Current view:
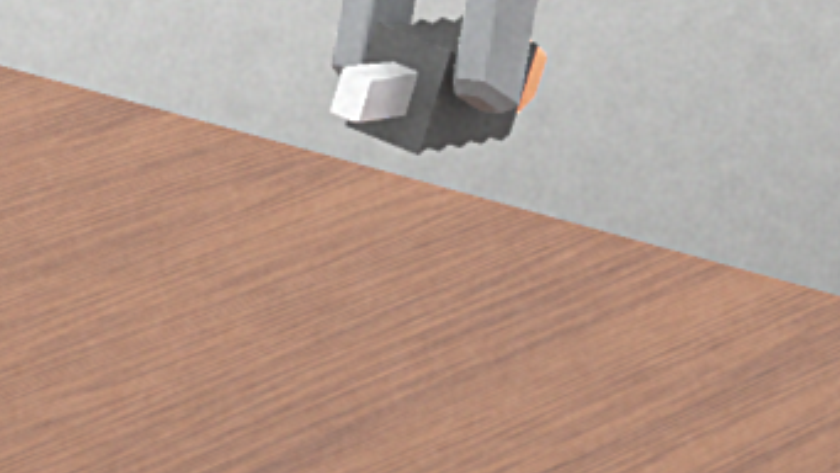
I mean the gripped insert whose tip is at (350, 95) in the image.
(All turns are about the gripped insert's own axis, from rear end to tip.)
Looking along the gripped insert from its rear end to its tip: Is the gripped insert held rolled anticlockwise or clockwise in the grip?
Anticlockwise
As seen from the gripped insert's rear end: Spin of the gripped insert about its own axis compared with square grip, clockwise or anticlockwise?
Anticlockwise
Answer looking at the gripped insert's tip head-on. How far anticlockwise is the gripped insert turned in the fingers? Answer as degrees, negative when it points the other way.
-15
